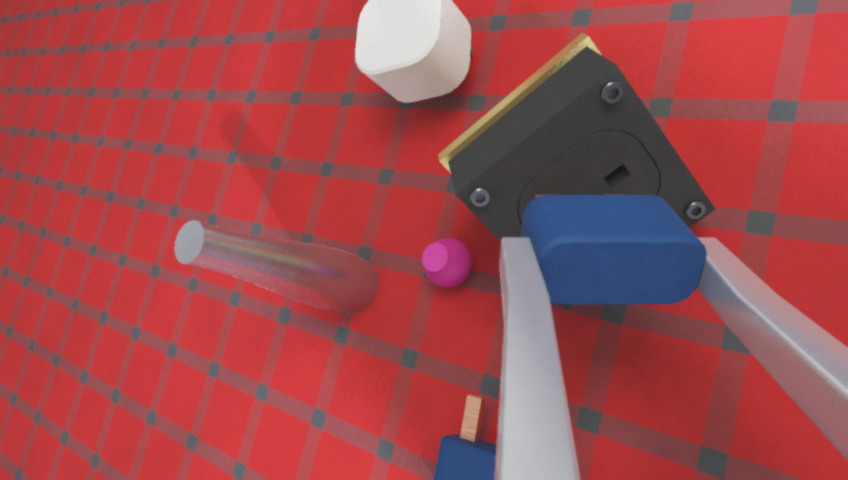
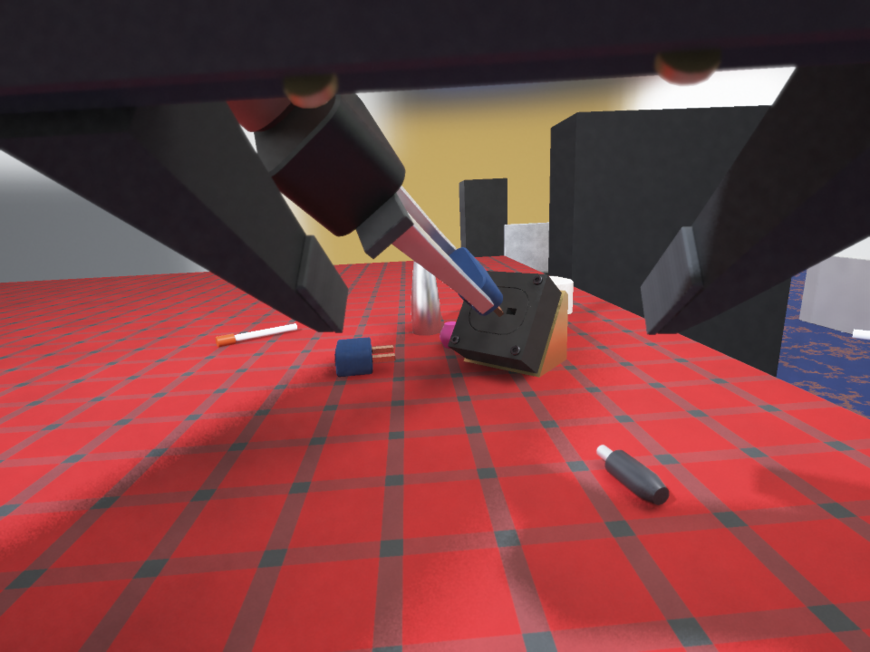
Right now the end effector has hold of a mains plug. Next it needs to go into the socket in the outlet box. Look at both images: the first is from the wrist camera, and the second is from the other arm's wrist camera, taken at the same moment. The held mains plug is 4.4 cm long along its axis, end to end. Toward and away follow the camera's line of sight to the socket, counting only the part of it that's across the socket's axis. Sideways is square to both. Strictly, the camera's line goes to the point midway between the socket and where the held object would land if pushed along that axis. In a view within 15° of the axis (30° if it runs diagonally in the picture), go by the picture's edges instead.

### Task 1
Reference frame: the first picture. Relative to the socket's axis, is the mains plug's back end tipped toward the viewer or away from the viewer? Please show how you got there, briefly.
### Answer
If it were straight, the mains plug would be seen about 31° from end-on
It's seen about 29° from end-on
Its back end leans 31 - 29 = 2° toward the viewer, so its tip points away from the viewer
Final answer: Toward
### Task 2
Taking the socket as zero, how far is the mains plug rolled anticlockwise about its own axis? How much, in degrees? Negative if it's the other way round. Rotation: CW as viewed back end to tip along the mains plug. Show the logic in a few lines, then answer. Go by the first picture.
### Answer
Across its tip, its midline runs from (533, 199) to (622, 199)
Matched to the socket, that would run from (541, 225) to (616, 172)
So it's rolled about 41° clockwise
Final answer: -41
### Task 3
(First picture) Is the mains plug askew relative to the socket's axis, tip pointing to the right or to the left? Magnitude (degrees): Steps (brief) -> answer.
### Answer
Tip at (578, 199)
30 mm back along its center line: (605, 246)
If it were straight, that would be at (610, 247)
The difference has a component of 3.9 px to the left
At about 3.81 px/mm, that's 3.9 / 3.81 = 1.0 mm
Its back end leans asin(1.0 / 30) = 2° that way, so its tip points to the right
Final answer: 2° right
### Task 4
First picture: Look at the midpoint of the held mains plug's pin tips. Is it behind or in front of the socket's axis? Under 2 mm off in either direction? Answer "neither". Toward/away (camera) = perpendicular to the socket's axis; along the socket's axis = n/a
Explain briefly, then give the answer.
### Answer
The first picture: tip at (578, 199), socket at (588, 197)
The second picture: tip at (493, 302), socket at (497, 309)
Let g be the gap along the axis, d the offset away from the first picture's camera, and s the offset to the right in the first picture
s ≈ -3.1 mm
In the first picture it looks -1.2 mm out along the axis: 0.52 g + 0.85 d + 0.01 s = -1.2
In the second picture it looks 5.5 mm out along the axis: 0.6 g - 0.36 d - 0.71 s = 5.5
Solving: g = 3.4 mm, d = -3.5 mm
Final answer: In front
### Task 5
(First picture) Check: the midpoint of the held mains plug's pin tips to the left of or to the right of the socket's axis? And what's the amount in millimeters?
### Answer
3.1 mm left
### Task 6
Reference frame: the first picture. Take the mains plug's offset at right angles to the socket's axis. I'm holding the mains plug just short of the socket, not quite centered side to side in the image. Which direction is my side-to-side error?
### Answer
Leftward.
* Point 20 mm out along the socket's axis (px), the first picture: (609, 226)
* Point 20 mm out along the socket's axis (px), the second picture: (484, 297)
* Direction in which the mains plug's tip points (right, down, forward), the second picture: [0.55, 0.42, 0.72]
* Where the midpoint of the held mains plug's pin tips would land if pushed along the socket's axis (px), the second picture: (495, 304)
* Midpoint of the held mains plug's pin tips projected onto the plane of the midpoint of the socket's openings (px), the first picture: (575, 195)
